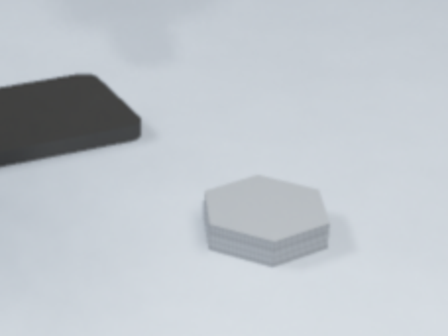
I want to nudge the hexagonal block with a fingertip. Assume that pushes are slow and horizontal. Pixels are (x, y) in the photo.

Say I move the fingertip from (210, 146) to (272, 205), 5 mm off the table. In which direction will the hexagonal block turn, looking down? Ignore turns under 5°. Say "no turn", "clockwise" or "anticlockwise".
clockwise
